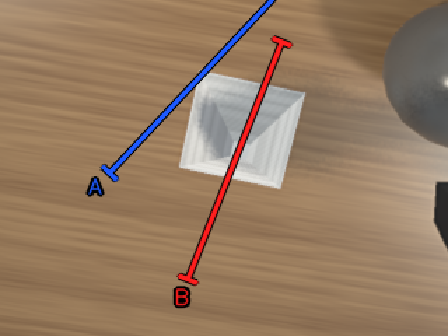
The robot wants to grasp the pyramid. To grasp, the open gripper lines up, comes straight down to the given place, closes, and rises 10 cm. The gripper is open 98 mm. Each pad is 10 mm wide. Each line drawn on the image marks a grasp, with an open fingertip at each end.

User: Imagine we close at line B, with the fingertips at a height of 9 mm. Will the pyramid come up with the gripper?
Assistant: No
